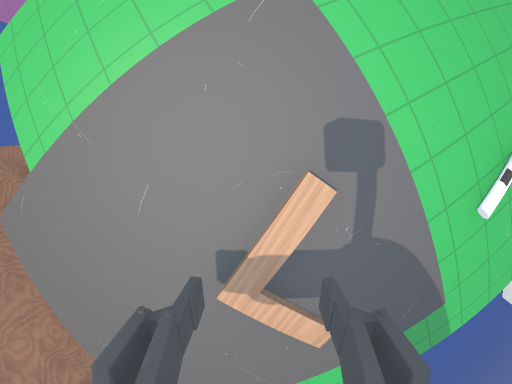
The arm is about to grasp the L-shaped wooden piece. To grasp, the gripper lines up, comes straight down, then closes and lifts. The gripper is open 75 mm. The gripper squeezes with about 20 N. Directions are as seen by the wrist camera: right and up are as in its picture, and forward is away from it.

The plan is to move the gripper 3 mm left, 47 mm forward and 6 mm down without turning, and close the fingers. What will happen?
It's held firmly, and lifts cleanly.

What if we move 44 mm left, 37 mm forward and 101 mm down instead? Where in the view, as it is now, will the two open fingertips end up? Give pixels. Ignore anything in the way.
[173, 367] and [252, 374]

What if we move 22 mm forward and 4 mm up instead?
[209, 275] and [314, 276]

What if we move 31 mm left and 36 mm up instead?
[154, 237] and [272, 240]

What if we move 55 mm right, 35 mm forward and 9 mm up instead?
[283, 265] and [374, 261]

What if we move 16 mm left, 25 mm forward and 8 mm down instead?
[190, 287] and [290, 290]

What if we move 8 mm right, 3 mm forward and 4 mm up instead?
[215, 285] and [330, 285]

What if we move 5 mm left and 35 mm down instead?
[200, 336] and [309, 338]
